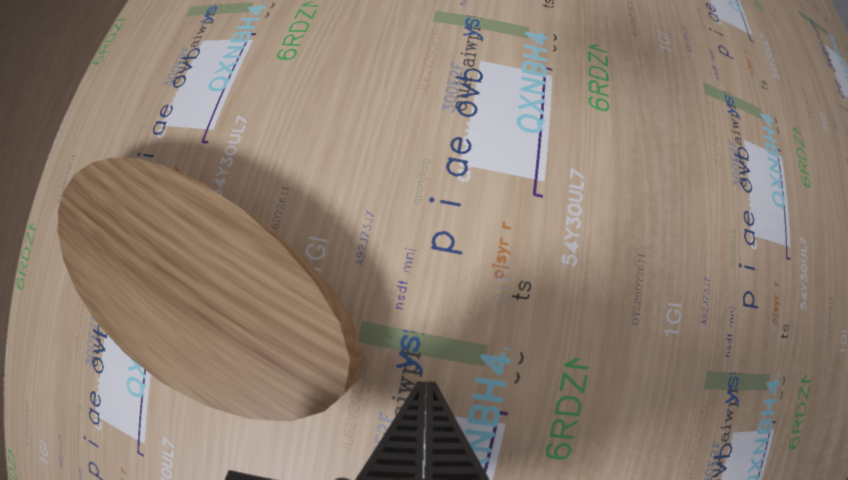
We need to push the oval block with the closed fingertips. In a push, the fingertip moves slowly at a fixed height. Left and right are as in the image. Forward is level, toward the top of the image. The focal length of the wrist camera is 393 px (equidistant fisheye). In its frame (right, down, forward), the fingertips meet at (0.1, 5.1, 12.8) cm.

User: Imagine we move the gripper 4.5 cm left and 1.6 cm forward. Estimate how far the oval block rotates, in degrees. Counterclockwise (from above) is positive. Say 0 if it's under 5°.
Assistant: 0

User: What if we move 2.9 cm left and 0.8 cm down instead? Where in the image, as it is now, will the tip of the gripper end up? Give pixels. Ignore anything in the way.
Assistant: (347, 382)

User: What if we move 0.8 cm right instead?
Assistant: (449, 387)
